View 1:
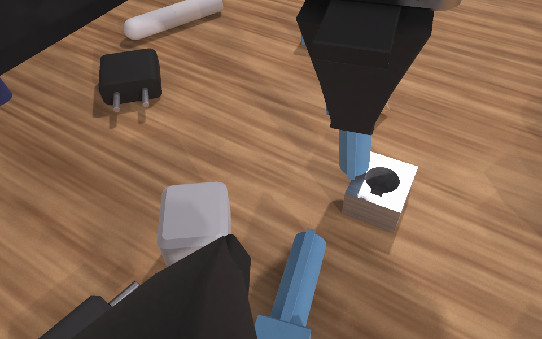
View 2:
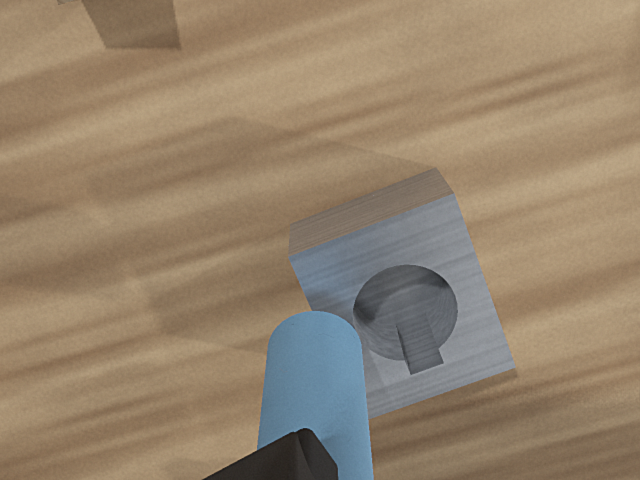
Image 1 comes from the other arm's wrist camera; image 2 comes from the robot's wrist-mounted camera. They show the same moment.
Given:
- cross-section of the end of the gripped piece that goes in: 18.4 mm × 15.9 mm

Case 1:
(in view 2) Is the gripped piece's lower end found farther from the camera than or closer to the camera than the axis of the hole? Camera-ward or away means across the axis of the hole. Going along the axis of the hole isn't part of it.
Farther

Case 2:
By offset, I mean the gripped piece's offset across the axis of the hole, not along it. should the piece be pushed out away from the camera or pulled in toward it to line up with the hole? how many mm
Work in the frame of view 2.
pulled in toward the camera, 2.7 mm

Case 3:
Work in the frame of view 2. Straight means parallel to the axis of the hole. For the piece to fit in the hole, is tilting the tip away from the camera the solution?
Yes

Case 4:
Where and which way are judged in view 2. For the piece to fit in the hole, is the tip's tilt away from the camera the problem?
No

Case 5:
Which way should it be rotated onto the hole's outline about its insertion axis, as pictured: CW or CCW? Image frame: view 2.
CW

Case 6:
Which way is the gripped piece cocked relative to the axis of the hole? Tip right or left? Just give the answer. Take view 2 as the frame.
Right

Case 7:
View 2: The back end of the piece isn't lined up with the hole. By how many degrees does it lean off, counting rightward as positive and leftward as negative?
-2°
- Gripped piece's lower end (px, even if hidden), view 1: (354, 165)
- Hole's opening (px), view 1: (382, 179)
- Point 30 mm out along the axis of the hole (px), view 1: (392, 138)
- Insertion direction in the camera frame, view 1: [0.03, 0.67, 0.74]
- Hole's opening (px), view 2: (405, 313)
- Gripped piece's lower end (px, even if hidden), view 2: (314, 348)
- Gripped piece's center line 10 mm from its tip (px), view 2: (314, 385)
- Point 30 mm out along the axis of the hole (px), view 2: (433, 408)
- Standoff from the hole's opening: 0.0026 m
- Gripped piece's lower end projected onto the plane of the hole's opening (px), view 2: (314, 341)
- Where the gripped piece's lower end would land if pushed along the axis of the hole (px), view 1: (353, 168)

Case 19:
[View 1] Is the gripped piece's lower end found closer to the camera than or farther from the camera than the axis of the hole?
Farther
